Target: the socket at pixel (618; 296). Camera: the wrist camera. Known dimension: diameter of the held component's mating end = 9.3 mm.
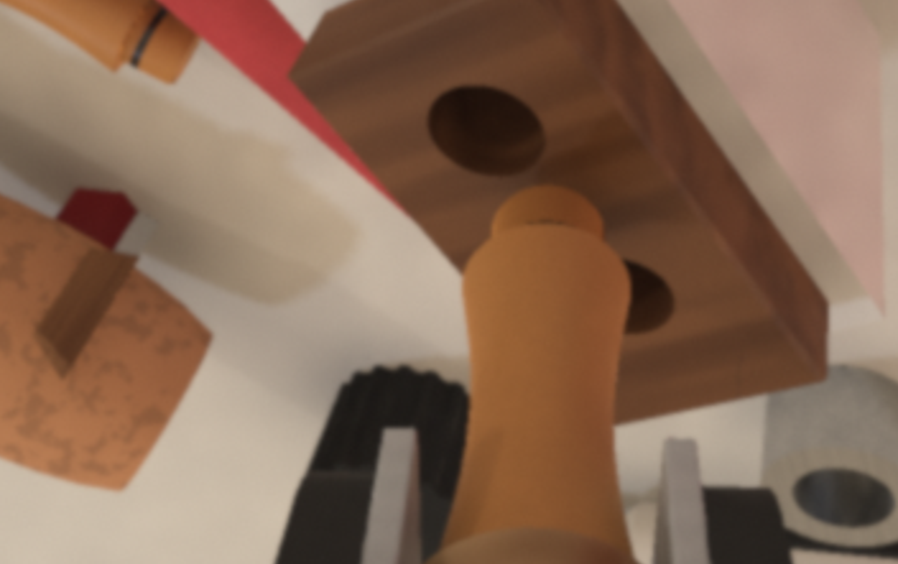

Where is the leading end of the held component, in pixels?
(548, 228)
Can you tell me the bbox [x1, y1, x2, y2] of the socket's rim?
[563, 257, 674, 334]
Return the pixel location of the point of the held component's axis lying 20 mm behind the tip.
(541, 413)
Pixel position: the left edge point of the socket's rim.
(564, 282)
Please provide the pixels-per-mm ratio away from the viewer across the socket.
7.3
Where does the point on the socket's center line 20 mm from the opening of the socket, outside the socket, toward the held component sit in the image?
(577, 500)
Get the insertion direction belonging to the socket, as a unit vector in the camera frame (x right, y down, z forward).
[0.20, -0.57, 0.80]
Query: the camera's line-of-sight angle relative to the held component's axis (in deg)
38
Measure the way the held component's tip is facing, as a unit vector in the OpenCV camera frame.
[0.02, -0.45, 0.90]
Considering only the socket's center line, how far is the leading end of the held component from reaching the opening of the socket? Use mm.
3.2 mm
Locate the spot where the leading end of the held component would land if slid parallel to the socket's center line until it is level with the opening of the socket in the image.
(555, 201)
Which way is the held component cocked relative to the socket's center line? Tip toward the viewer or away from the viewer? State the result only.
away
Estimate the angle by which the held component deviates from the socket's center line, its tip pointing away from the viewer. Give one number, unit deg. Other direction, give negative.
11
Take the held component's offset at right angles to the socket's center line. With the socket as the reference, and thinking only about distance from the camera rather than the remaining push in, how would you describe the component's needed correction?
Further from the camera
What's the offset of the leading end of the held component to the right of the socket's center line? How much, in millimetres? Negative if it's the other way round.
-7.3
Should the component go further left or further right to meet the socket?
right
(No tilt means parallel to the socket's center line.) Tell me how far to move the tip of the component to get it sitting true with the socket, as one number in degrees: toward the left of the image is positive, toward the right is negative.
-9°
